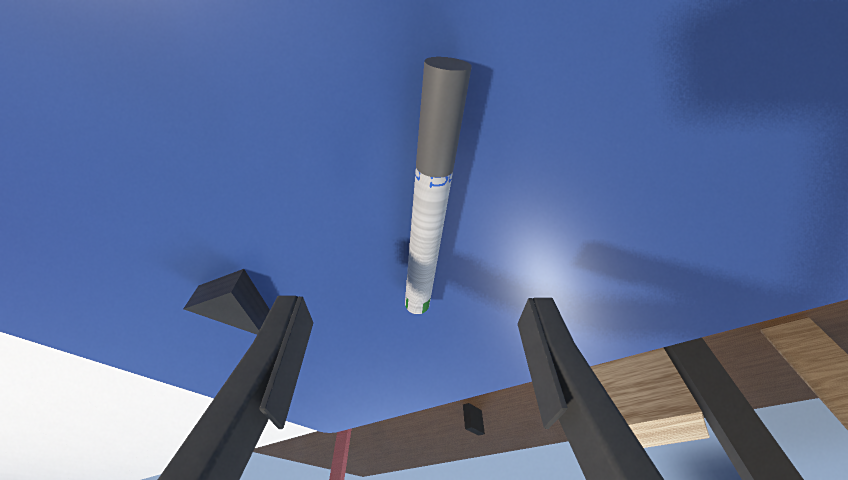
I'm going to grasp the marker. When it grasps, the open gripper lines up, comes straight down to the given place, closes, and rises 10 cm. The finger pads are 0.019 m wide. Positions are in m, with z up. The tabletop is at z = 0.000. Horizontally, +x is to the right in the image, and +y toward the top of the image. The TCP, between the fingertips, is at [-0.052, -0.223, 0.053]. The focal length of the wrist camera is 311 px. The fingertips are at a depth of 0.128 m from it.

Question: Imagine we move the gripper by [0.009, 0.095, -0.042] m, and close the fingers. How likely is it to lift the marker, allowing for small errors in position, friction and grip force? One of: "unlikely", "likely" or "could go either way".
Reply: unlikely

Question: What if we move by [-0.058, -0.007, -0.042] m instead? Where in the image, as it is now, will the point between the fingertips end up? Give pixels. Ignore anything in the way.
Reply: [307, 249]

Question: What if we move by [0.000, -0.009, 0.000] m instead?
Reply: [416, 321]

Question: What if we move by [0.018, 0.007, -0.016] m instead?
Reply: [456, 269]

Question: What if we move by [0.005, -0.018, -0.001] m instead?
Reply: [428, 330]

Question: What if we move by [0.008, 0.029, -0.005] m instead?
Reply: [437, 252]

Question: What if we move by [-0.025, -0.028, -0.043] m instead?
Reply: [373, 274]
